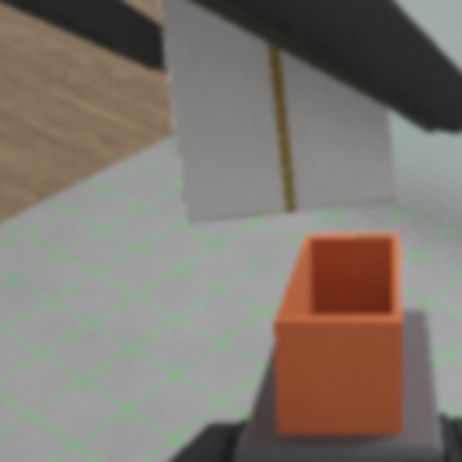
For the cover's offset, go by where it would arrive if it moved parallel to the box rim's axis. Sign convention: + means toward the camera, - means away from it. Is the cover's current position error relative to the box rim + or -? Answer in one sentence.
The error is +.

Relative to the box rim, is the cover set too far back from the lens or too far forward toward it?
Too far forward toward the lens, 8.2 mm.

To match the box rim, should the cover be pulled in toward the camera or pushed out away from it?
Pushed out

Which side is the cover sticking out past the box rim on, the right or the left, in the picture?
left

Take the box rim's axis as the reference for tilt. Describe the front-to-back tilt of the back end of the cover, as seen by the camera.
Leaning away from the camera

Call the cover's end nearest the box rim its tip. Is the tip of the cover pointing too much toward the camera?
Yes

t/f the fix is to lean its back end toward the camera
true

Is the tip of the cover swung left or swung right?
It's swung right.
